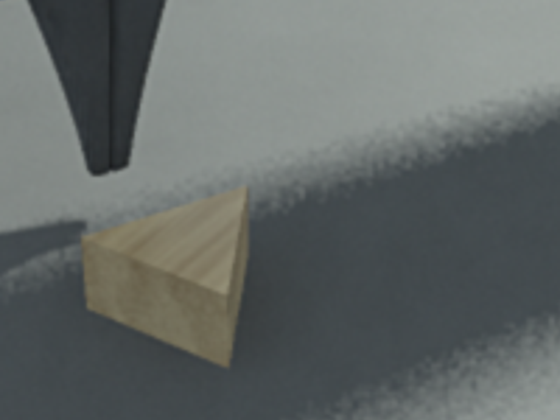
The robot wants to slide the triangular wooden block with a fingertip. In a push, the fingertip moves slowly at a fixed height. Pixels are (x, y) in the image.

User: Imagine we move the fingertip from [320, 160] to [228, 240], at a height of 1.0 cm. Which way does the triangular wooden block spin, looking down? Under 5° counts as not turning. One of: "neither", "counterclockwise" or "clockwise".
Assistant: neither
